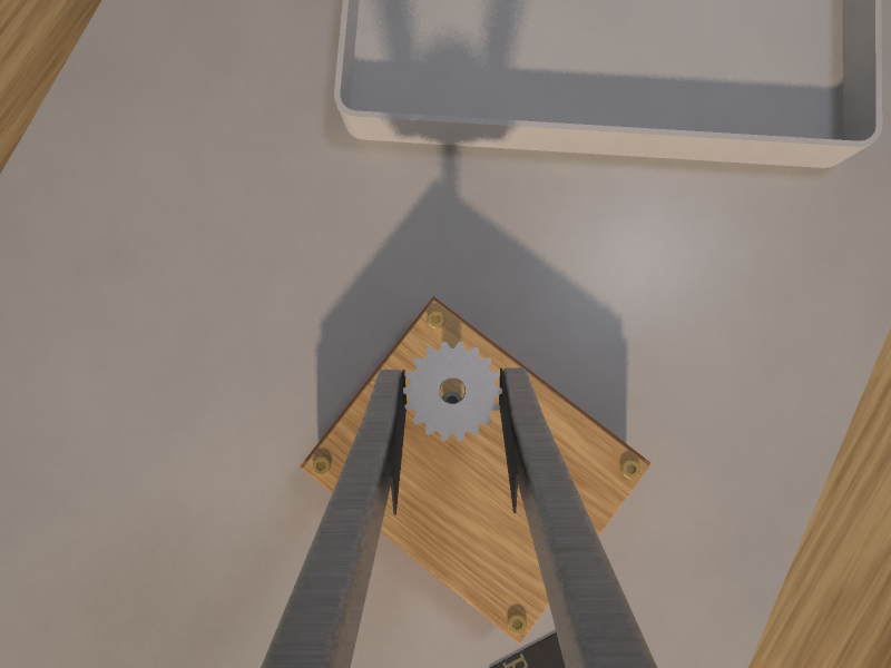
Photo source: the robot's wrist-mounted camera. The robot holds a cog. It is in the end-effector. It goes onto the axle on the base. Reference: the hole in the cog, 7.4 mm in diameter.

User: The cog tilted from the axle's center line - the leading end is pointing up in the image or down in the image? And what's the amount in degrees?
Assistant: 0°
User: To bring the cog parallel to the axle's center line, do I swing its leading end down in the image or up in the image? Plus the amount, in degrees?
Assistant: 0°
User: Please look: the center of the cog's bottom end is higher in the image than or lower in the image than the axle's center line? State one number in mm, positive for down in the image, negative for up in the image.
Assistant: -3.5
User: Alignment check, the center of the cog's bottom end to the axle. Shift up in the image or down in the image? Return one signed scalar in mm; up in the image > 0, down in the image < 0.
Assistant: -3.5
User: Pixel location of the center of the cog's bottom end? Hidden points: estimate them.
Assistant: [452, 390]
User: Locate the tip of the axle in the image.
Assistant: [452, 402]
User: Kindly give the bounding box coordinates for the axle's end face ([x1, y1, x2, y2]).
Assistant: [445, 395, 458, 408]
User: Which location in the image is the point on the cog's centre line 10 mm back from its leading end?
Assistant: [452, 390]
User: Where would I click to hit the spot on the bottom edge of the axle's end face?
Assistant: [452, 408]
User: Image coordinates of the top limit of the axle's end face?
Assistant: [452, 395]
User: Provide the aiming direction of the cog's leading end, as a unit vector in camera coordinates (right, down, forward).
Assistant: [0.01, 0.10, 0.99]
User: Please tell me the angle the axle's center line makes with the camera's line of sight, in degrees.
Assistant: 1
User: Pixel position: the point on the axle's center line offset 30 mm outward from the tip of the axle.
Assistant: [451, 404]
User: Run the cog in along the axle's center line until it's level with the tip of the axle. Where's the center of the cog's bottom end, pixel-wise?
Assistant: [452, 390]
